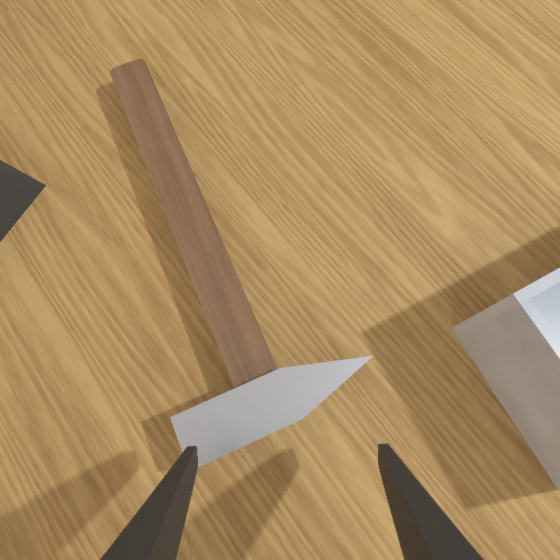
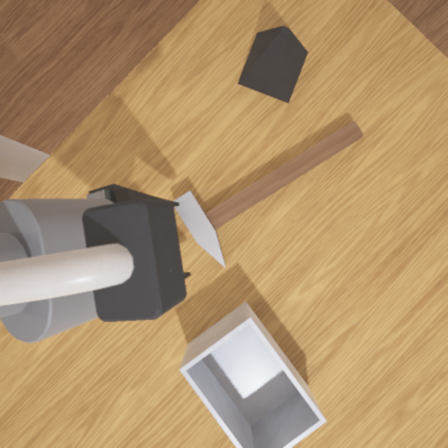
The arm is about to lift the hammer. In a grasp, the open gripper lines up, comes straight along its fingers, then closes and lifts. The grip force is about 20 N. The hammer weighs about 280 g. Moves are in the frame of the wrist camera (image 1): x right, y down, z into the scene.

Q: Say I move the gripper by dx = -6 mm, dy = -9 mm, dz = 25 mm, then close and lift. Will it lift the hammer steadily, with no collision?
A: No.

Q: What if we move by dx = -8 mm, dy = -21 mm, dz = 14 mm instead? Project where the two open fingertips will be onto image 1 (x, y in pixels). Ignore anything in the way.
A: (183, 385) and (349, 382)

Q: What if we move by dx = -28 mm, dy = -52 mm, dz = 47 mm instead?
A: (154, 300) and (292, 297)

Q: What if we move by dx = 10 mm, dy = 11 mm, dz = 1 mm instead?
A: (226, 485) and (405, 483)

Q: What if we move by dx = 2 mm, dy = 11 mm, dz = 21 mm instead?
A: (213, 462) and (371, 460)

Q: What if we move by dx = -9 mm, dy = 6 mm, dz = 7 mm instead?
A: (176, 463) and (349, 461)

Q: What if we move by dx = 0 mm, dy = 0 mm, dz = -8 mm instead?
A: (193, 464) and (383, 461)
